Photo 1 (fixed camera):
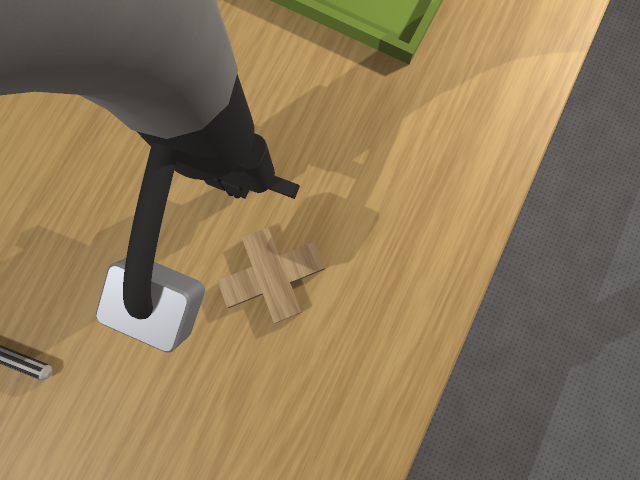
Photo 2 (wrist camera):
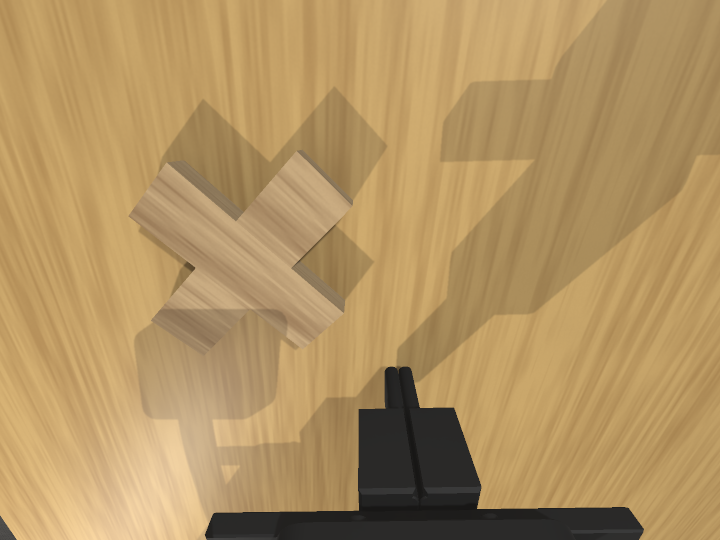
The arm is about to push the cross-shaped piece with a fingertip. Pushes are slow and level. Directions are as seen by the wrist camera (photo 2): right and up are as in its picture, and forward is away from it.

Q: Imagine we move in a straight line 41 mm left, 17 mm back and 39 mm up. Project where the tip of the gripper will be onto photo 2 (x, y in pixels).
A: (296, 300)

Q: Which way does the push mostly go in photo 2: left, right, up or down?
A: left

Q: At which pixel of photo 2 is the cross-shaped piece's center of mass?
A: (248, 262)

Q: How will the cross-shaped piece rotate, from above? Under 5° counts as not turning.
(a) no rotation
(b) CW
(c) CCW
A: a
